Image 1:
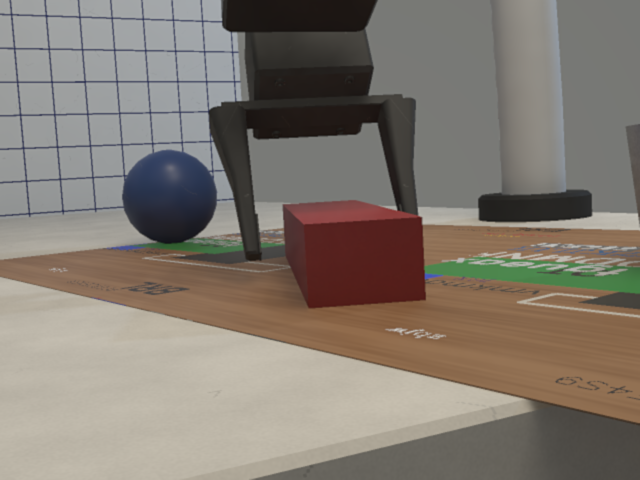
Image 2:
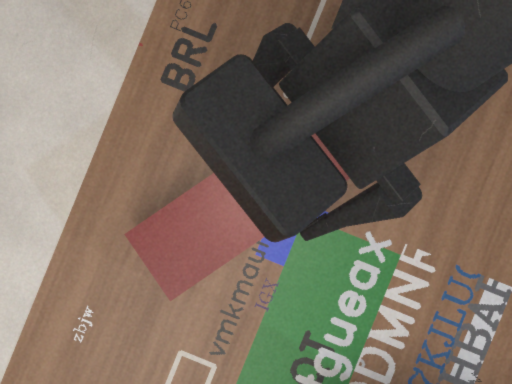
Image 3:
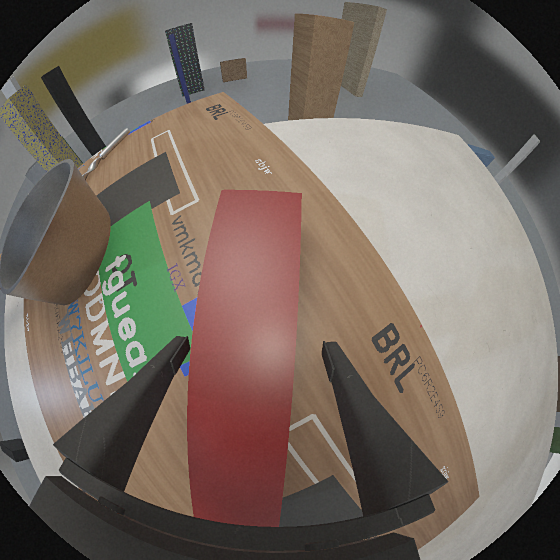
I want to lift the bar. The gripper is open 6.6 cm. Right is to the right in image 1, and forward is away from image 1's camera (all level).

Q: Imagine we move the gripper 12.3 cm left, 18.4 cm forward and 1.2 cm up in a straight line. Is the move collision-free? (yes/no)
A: no
